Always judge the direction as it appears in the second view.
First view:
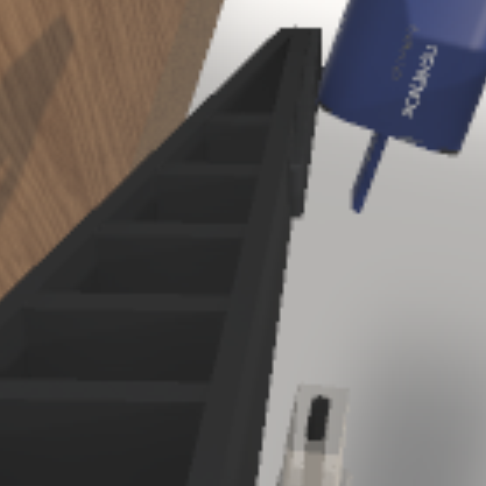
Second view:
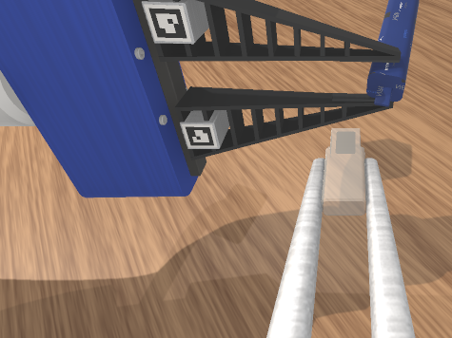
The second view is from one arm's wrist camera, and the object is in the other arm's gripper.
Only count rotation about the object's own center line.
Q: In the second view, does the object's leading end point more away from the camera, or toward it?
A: toward
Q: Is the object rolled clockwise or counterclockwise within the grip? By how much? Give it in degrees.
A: clockwise, 3 deg
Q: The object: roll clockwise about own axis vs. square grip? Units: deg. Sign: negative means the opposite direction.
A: 3
